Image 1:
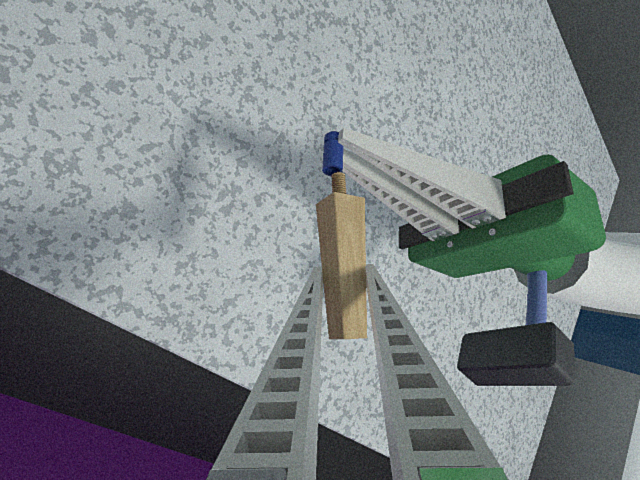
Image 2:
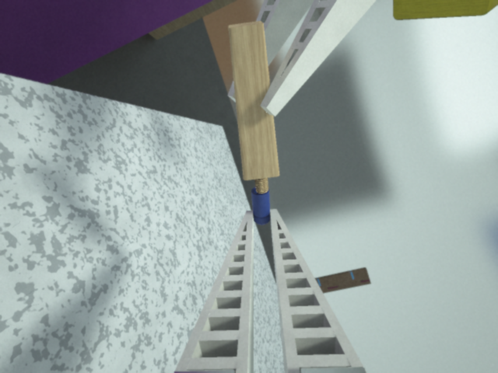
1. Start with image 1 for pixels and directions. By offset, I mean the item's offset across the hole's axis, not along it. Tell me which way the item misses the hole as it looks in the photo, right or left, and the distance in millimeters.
Right, 3 millimeters
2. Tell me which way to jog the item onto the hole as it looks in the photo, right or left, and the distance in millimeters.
Left, 3 millimeters
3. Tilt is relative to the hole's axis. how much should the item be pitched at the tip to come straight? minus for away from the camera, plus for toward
-6°
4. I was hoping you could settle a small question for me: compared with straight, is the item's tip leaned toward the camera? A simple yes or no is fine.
Yes
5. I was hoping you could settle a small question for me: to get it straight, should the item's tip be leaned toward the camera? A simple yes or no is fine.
No
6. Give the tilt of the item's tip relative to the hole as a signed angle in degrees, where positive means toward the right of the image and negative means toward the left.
-5°
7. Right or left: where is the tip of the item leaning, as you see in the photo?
left
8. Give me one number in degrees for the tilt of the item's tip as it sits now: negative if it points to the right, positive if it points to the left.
+5°
